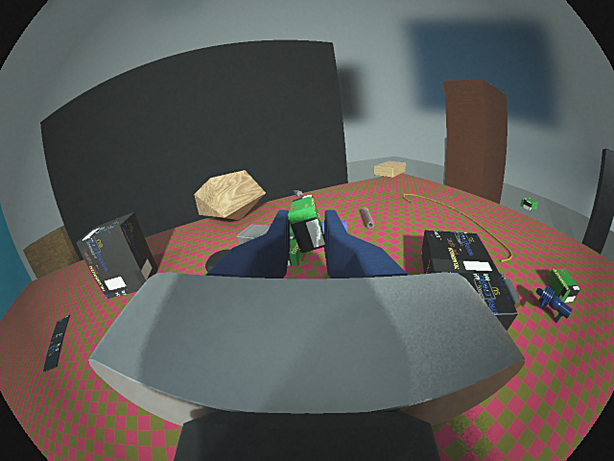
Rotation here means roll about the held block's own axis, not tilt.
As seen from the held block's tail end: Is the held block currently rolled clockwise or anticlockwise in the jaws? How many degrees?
18 deg anticlockwise
